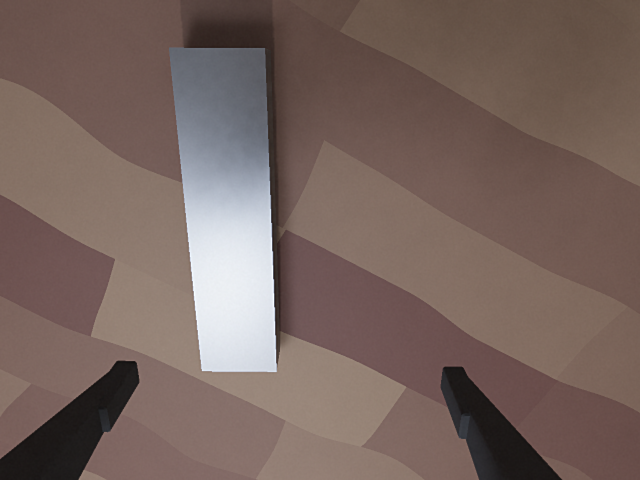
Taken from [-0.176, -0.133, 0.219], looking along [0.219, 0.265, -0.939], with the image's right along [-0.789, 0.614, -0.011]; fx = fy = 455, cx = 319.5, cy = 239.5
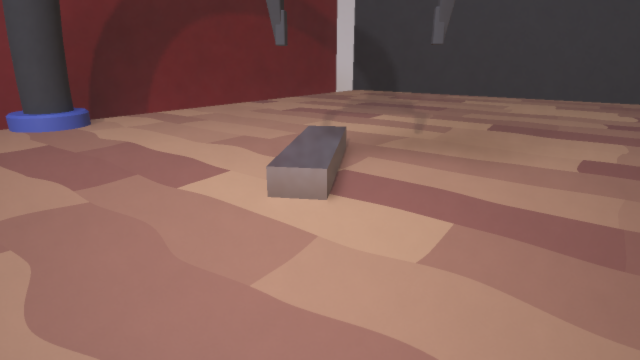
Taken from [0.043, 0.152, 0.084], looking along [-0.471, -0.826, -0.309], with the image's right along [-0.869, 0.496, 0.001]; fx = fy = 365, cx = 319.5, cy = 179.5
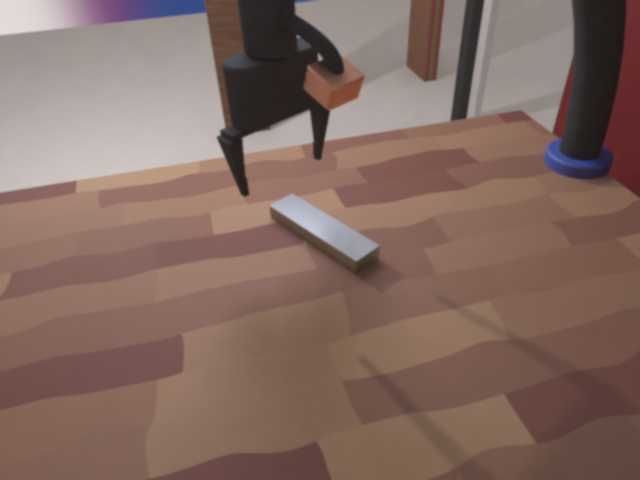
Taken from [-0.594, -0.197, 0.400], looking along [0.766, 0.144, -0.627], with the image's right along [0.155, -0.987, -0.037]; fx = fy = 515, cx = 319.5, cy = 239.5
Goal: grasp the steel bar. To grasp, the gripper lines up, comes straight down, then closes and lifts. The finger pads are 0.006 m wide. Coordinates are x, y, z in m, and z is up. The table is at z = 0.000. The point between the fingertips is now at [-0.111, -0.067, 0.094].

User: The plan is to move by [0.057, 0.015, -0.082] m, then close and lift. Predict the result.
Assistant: It swings in the fingers, since they grip too far from its center of mass.

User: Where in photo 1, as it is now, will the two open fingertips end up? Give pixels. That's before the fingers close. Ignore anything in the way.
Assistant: [143, 351] and [329, 354]
